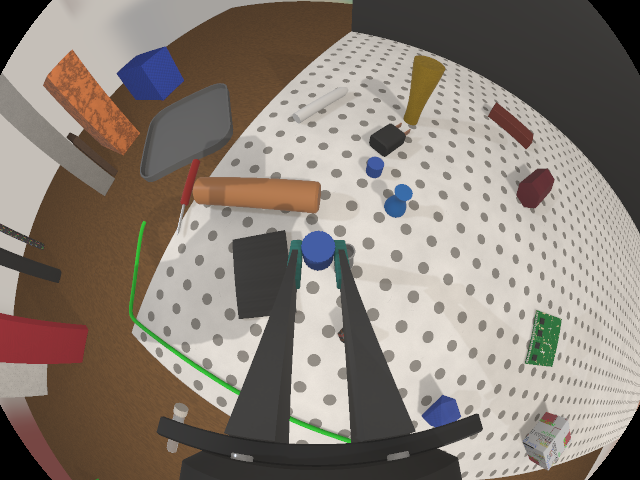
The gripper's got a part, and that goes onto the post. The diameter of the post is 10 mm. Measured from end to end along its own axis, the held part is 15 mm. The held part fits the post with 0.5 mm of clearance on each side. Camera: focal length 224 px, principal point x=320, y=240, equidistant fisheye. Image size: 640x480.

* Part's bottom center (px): x=318, y=256
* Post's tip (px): x=347, y=251
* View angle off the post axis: 15 degrees
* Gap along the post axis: 11 mm
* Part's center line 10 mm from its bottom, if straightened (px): x=317, y=251
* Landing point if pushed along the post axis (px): x=319, y=260
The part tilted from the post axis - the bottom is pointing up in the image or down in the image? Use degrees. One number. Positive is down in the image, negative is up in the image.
6
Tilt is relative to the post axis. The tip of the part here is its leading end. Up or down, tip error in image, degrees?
Down 6°
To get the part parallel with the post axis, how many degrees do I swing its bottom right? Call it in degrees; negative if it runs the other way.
3
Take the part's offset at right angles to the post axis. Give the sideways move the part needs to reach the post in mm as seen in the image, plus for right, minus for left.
+16 mm
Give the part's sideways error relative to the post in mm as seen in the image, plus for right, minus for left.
-16 mm
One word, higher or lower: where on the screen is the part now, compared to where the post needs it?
lower
